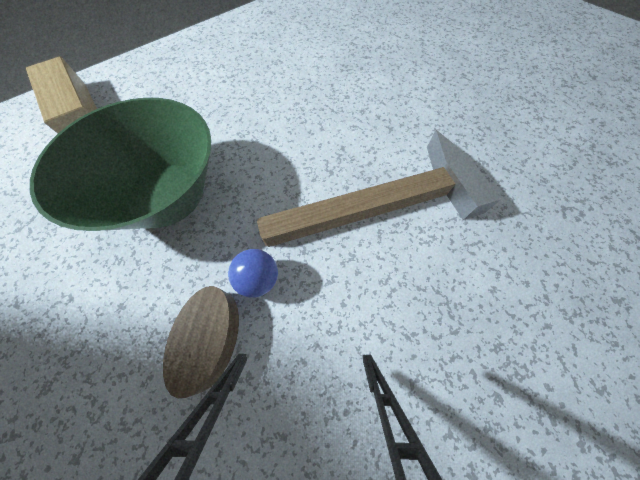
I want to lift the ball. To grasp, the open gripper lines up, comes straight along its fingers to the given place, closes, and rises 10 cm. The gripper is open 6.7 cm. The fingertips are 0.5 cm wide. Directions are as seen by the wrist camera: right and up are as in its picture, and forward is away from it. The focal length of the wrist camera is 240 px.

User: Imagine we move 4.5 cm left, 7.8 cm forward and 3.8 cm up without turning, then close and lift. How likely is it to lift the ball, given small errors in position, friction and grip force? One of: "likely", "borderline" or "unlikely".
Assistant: likely
